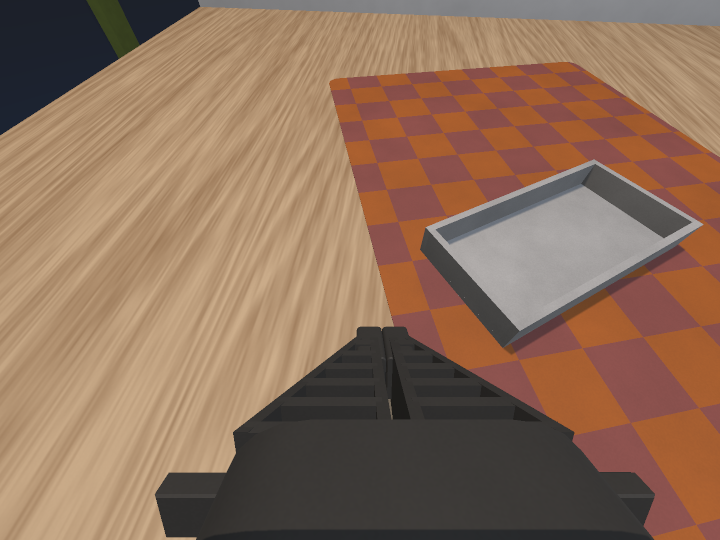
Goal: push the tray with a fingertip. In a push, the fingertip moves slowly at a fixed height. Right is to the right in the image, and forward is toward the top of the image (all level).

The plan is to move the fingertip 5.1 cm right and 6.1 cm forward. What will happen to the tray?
It slides, and turns clockwise by about 10° (seen from above).
